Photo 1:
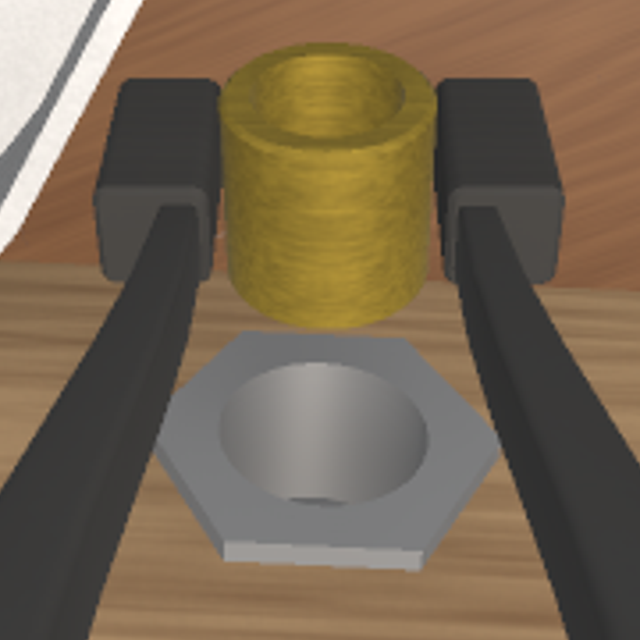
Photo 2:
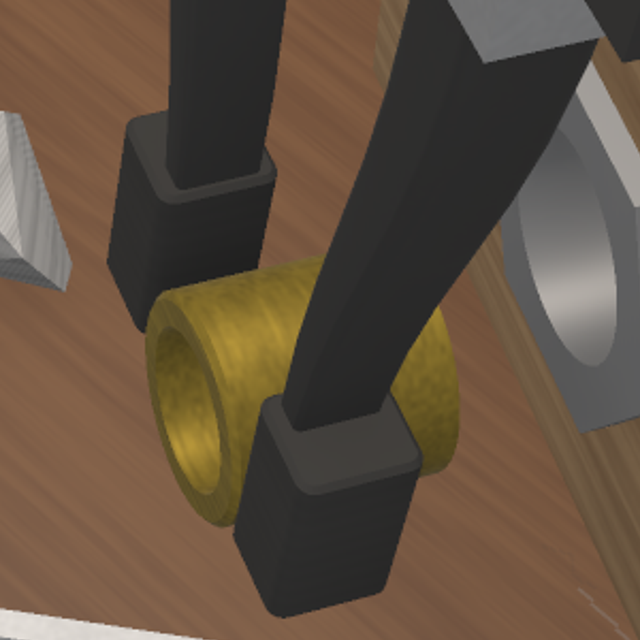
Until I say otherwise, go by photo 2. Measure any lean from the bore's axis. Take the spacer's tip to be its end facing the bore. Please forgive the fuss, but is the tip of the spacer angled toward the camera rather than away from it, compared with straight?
No
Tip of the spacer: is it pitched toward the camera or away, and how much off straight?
Away, 6°
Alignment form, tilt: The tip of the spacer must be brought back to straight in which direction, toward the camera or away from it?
The tip must be brought back 6° toward the camera.
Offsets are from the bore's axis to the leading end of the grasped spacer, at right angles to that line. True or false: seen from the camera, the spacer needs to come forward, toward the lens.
True
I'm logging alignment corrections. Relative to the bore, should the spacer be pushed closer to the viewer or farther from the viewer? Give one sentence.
It should be pushed closer to the viewer.
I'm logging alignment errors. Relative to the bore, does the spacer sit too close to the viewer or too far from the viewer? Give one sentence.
It sits too far from the viewer.
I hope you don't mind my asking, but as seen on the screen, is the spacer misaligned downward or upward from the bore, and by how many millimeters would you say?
Downward, 5.8 mm
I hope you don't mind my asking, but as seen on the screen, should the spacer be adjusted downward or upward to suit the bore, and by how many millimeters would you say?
Upward, 5.8 mm
